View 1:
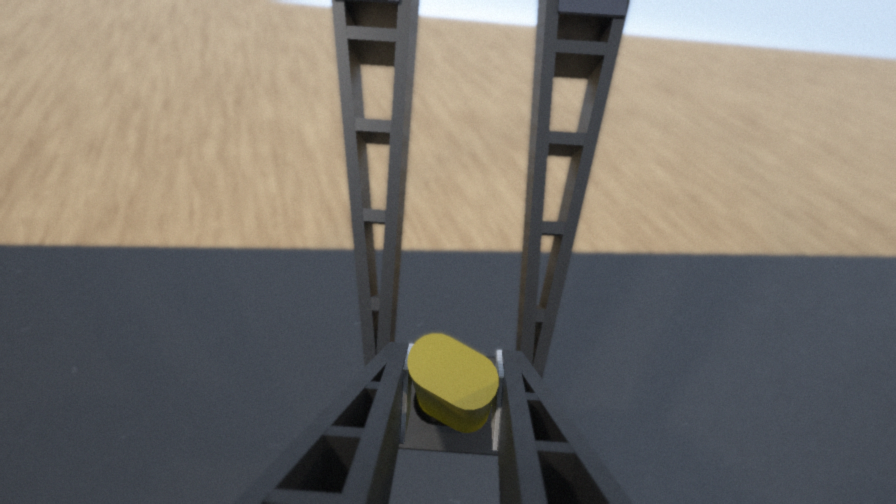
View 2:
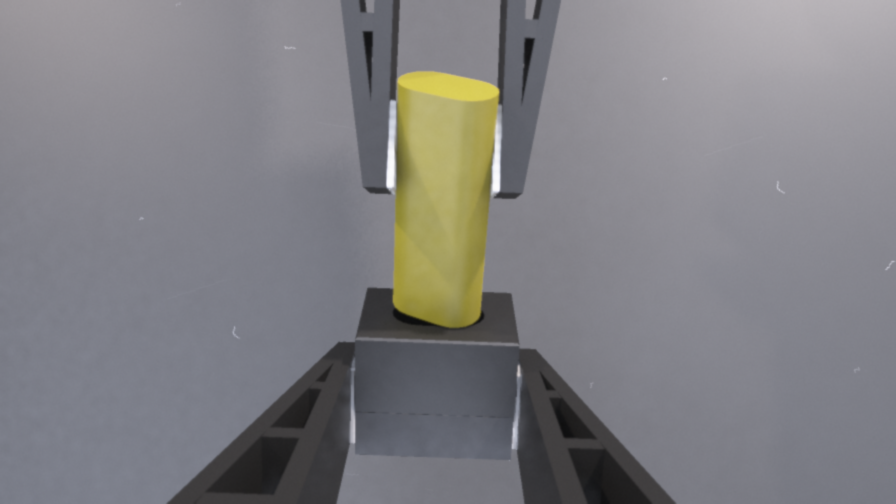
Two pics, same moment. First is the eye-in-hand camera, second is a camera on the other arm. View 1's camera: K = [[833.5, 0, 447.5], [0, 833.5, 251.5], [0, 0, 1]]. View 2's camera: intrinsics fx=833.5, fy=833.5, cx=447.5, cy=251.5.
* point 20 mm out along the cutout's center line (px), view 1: (451, 405)
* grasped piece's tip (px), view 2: (436, 306)
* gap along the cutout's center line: 2 mm
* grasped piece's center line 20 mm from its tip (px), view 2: (440, 220)
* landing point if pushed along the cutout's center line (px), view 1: (453, 402)
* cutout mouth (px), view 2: (438, 313)
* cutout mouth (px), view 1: (451, 402)
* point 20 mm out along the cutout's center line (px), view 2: (442, 222)
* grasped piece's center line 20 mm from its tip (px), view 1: (453, 390)

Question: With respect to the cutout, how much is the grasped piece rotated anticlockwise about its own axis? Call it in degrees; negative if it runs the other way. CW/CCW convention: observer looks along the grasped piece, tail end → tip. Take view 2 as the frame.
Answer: -25.6

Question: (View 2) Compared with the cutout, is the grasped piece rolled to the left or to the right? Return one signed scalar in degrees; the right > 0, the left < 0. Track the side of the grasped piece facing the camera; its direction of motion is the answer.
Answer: -25.6
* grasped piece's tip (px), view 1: (453, 402)

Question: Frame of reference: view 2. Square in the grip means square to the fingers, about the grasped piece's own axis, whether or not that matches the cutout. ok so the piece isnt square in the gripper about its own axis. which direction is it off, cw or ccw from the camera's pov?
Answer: cw

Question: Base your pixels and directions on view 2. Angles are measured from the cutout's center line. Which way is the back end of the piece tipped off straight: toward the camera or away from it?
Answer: The back end is tipped toward the camera.

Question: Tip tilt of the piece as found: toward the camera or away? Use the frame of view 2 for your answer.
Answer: As found, the tip is tilted 8.8° away from the camera.

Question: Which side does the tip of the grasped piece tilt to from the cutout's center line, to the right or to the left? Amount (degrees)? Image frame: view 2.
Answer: 0.7 deg left
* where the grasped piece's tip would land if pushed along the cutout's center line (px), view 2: (436, 313)
